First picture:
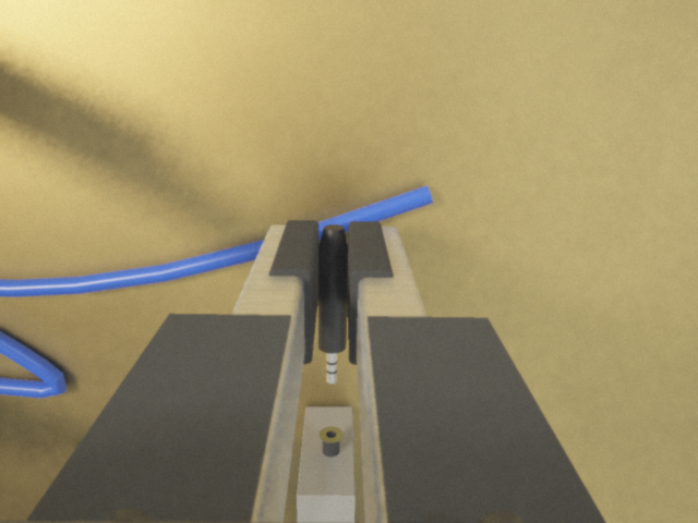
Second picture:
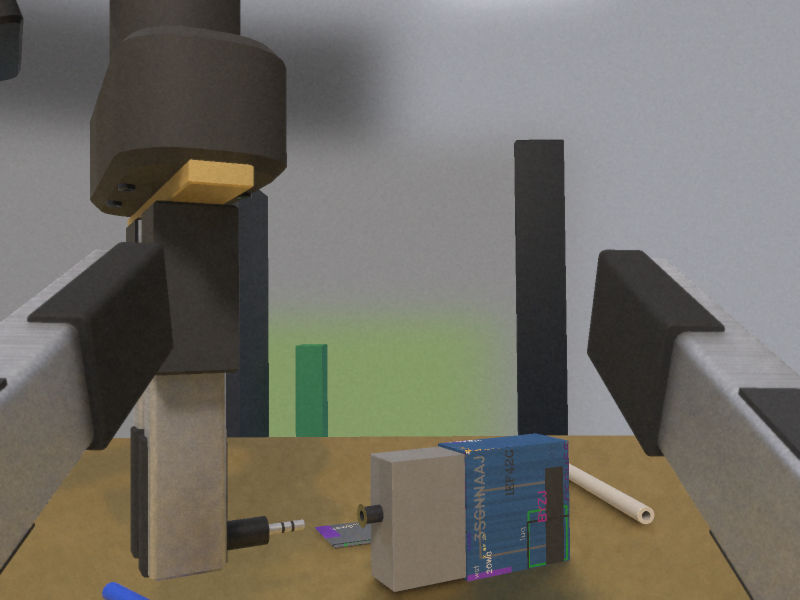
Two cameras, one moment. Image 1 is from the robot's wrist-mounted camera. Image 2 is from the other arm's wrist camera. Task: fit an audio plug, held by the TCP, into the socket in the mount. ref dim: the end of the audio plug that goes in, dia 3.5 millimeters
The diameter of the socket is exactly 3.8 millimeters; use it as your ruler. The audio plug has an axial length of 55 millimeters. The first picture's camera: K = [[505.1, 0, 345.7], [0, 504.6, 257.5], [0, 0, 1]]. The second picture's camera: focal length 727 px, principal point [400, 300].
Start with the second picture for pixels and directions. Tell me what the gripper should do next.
It's lined up and straight, so slide it straight in.
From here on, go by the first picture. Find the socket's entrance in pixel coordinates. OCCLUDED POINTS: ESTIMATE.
[331, 434]
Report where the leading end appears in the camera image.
[331, 381]
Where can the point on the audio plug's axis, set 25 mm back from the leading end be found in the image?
[332, 316]
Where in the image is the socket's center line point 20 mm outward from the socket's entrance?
[331, 387]
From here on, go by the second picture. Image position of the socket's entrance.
[361, 515]
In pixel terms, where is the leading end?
[304, 524]
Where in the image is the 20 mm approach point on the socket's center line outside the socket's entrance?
[310, 523]
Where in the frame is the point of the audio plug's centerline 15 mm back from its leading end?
[262, 530]
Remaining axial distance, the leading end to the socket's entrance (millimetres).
22 mm
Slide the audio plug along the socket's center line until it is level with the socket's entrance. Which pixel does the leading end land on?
[361, 516]
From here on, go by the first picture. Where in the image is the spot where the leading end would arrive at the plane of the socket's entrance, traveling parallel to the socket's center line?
[331, 434]
